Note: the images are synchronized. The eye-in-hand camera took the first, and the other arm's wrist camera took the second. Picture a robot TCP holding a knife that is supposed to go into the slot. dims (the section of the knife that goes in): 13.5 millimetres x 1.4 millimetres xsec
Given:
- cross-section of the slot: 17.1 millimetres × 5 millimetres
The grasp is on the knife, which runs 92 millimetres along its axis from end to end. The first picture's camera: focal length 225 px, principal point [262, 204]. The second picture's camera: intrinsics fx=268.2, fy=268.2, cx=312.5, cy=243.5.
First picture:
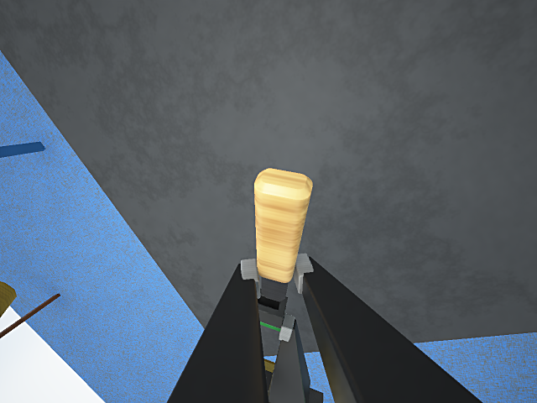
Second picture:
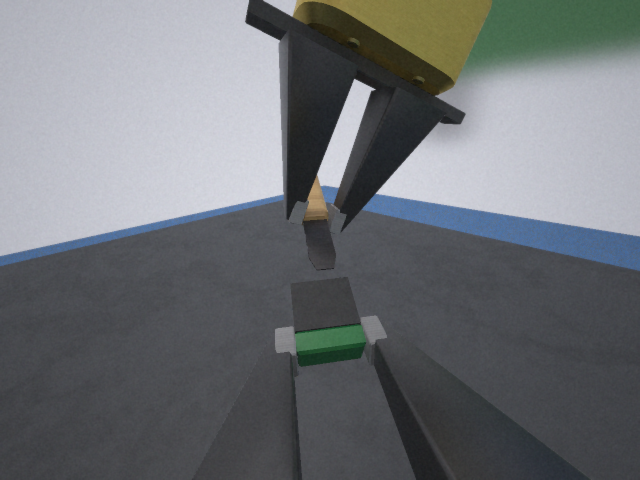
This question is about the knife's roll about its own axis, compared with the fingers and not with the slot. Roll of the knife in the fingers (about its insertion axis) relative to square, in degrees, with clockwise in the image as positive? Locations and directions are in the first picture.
23°
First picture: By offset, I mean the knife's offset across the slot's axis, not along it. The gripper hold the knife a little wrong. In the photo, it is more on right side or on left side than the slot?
Right side
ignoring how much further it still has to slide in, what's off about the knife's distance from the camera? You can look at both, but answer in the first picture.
it's too close
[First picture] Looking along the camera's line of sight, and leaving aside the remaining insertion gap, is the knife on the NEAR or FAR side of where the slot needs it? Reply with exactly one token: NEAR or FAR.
NEAR
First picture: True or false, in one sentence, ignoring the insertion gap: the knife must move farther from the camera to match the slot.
True, it must move farther from the camera.
